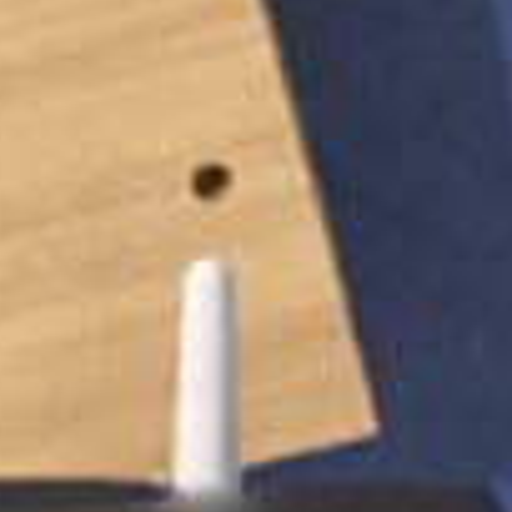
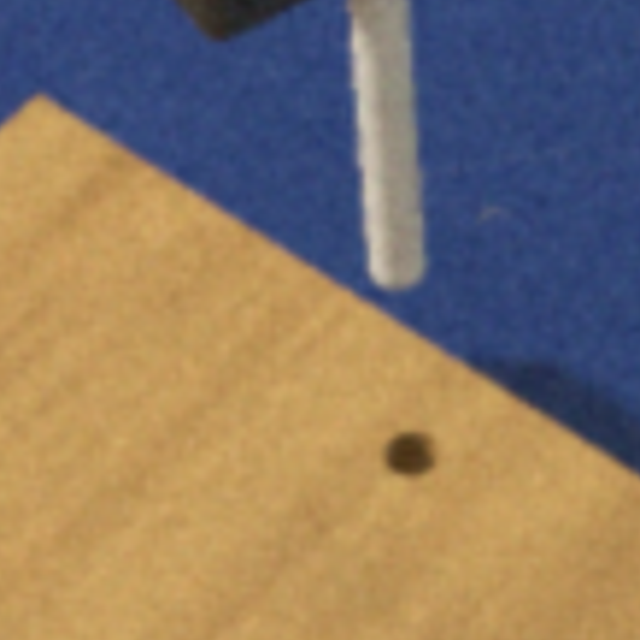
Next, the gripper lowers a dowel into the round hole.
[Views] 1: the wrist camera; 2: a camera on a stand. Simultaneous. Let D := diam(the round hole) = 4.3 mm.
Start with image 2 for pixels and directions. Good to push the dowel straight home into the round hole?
Yes. It's lined up and straight, so guide it straight in.
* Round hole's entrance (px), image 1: (212, 183)
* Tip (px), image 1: (211, 281)
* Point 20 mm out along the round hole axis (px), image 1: (211, 269)
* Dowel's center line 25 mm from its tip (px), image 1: (208, 452)
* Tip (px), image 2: (397, 266)
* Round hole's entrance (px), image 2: (411, 454)
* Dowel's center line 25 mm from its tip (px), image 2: (381, 44)
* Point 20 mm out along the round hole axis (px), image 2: (398, 286)
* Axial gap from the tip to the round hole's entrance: 22 mm
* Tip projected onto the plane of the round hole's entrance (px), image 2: (411, 454)
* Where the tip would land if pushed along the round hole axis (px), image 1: (212, 183)
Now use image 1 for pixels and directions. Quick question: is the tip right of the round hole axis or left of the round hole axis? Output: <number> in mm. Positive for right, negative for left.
0
